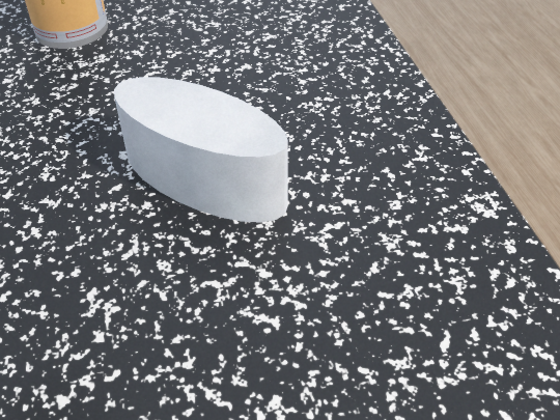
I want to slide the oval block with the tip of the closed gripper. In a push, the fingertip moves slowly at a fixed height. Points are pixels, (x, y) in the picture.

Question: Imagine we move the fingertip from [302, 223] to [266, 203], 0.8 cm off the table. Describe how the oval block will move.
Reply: It slides along with almost no turn.
